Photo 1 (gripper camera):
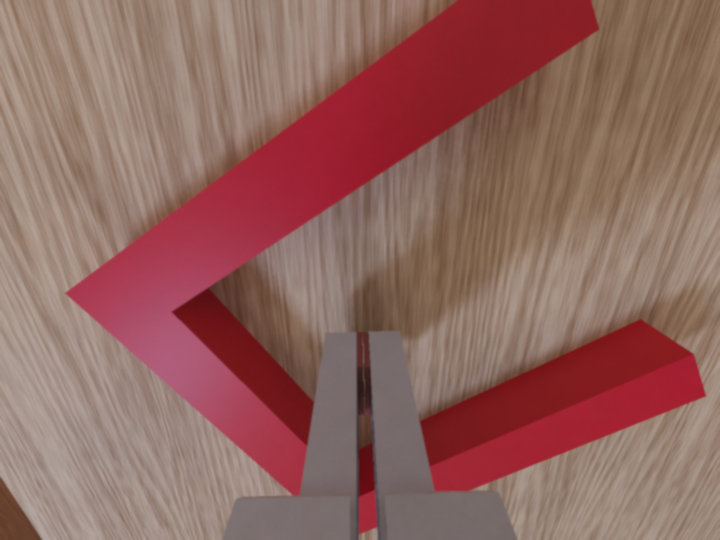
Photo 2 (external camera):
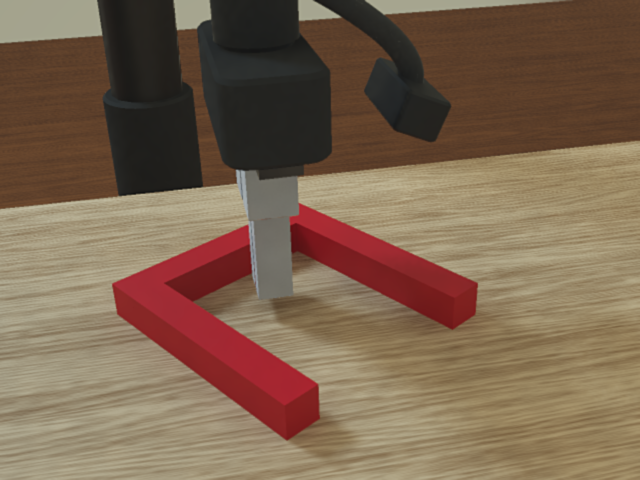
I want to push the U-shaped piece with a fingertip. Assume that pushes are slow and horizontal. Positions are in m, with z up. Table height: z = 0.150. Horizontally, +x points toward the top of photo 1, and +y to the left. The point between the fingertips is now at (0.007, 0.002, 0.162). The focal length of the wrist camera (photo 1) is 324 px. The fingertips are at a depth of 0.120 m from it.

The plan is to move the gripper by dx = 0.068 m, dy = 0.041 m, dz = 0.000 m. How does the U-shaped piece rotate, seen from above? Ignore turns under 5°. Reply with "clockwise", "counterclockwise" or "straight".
straight

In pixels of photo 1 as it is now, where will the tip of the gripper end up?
(221, 159)

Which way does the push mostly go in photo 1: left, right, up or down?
up

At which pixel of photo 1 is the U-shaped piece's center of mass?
(367, 351)
